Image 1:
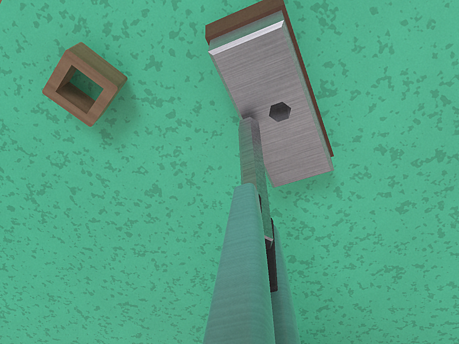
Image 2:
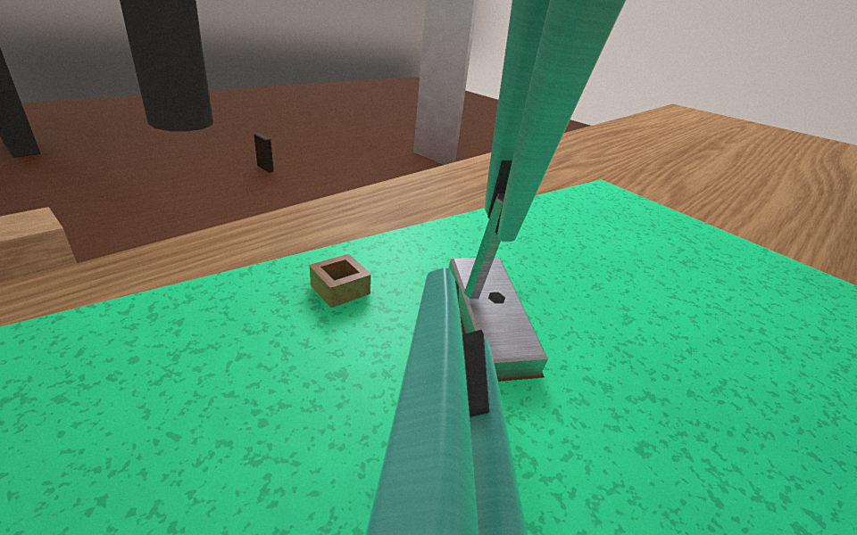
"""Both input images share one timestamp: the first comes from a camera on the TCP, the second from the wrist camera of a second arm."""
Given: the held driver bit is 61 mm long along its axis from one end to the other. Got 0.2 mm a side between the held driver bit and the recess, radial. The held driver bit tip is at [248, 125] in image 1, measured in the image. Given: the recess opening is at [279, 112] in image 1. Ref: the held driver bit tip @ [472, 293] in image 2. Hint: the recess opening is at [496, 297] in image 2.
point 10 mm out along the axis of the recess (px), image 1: [281, 124]
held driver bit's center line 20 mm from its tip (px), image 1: [251, 156]
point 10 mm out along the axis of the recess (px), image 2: [501, 283]
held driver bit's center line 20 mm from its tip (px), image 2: [481, 267]
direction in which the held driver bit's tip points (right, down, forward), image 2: [-0.16, 0.69, 0.70]
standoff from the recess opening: 2.9 mm
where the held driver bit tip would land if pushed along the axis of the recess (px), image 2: [471, 297]
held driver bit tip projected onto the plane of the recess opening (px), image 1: [248, 121]
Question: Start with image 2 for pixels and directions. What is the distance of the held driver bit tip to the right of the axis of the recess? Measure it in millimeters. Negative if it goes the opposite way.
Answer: -12.8
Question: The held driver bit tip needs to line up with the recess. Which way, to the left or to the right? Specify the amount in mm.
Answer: right, 12.8 mm
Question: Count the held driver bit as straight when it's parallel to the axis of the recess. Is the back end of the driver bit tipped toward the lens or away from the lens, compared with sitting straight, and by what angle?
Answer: Toward the lens, 4.5°
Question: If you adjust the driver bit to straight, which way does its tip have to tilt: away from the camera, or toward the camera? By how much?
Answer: Toward the camera, 4.5 degrees
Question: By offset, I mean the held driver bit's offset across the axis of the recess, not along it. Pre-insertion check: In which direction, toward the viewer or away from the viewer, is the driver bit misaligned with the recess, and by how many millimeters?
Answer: Toward the viewer, 5.7 mm
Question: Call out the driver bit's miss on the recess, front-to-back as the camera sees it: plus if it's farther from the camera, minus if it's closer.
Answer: -5.7 mm
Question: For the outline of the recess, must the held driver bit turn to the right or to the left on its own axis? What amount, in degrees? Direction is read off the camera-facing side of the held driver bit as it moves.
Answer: left, 0.5 degrees
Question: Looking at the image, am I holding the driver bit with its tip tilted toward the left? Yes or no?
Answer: Yes
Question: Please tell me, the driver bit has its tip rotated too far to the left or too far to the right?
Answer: Too far to the left.
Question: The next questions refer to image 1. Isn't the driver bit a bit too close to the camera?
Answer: No
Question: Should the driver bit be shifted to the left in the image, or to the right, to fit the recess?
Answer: It should be shifted to the right.
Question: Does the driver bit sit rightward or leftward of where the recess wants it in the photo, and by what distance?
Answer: Leftward, 13.5 mm
